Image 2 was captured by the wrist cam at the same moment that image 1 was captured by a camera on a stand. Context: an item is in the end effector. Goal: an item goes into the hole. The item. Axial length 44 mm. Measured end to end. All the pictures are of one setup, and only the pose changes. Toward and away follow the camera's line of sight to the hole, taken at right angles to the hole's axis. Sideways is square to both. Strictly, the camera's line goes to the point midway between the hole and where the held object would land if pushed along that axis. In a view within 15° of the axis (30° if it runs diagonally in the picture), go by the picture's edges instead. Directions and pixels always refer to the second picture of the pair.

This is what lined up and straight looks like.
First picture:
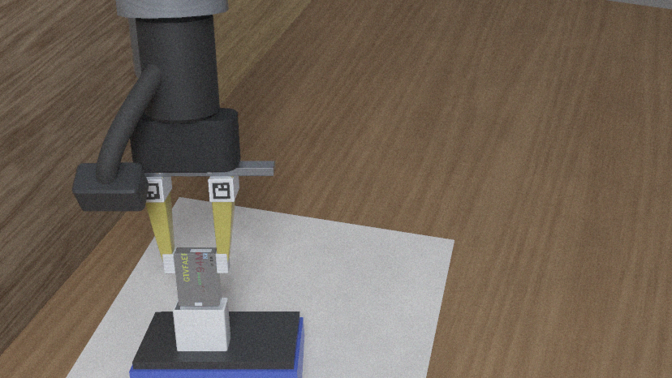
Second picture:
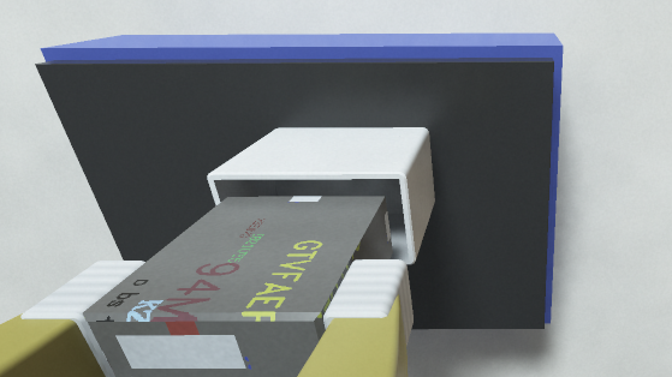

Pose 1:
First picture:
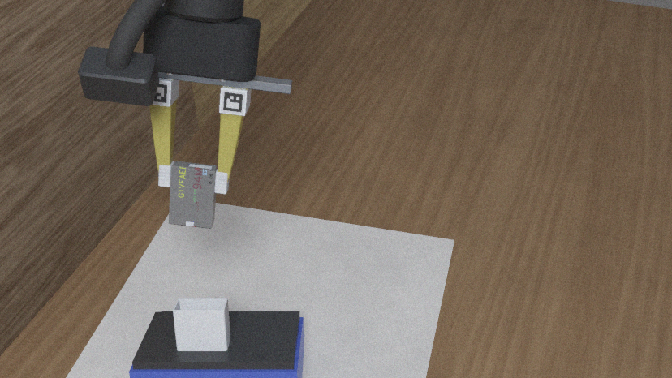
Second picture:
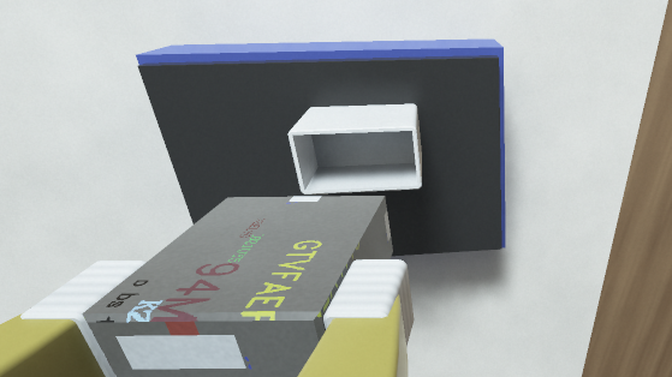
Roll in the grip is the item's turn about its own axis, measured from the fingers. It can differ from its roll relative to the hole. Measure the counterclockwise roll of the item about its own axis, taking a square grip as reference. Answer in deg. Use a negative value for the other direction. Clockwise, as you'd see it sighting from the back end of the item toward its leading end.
0

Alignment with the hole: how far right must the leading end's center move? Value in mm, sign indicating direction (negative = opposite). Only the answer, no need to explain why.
4.0

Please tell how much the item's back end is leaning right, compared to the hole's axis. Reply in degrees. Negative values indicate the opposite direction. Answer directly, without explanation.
-7

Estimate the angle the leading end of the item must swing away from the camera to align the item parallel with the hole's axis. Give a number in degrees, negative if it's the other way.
4

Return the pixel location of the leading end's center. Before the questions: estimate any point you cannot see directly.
(314, 223)

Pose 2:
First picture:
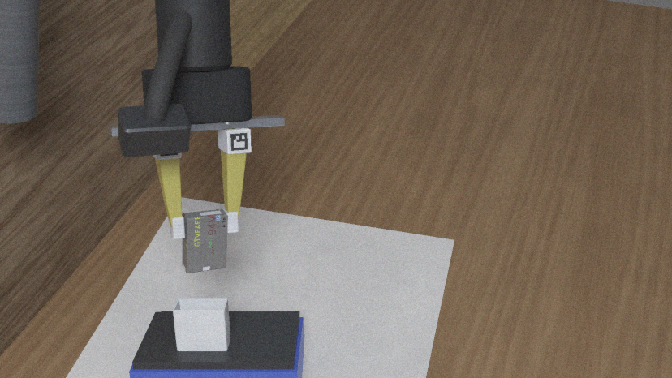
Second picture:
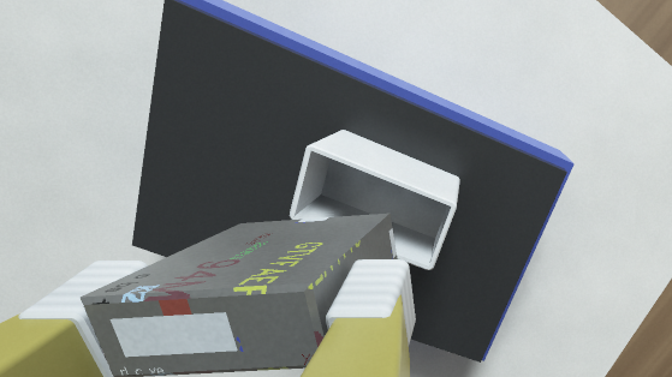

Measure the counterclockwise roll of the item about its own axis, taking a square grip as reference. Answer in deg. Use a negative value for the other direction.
4

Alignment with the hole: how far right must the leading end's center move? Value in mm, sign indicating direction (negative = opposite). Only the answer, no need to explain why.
5.2

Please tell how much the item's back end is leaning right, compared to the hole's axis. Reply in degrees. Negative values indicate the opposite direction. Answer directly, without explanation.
-5

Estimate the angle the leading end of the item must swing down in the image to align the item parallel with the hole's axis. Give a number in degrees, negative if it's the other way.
-2

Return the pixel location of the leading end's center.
(322, 246)
